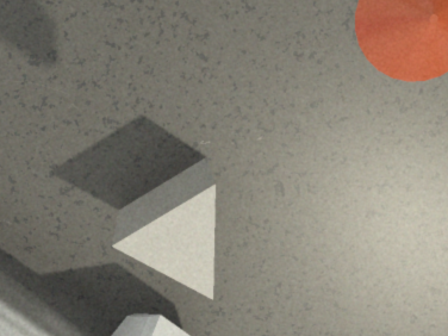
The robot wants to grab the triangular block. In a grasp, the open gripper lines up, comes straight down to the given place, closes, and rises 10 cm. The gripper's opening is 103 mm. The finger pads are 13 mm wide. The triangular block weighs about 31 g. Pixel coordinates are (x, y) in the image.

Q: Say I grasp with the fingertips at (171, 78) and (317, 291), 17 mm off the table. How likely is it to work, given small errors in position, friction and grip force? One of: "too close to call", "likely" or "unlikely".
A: too close to call
